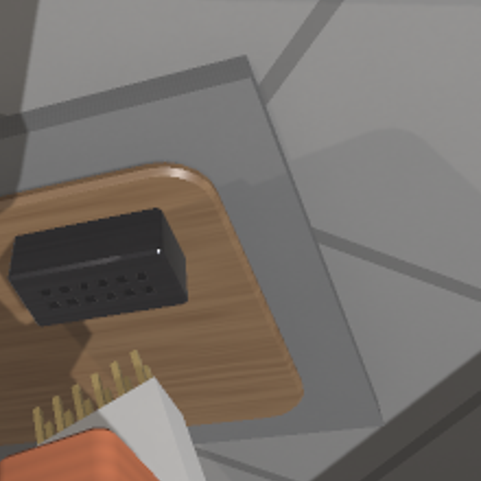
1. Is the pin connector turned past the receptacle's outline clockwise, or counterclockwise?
counterclockwise

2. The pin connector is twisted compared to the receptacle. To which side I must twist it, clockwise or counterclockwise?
Clockwise

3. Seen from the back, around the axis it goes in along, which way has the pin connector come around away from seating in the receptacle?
Counterclockwise

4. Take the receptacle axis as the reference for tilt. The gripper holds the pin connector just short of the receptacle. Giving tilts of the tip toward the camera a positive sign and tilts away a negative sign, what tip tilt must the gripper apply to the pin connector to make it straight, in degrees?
+15.7°

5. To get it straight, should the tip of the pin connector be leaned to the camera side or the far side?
Lean it 15.7° to the camera side.

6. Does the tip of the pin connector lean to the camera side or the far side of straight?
It leans to the far side, by 15.7°.

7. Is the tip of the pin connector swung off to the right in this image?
No.

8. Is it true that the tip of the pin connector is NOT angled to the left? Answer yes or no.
no
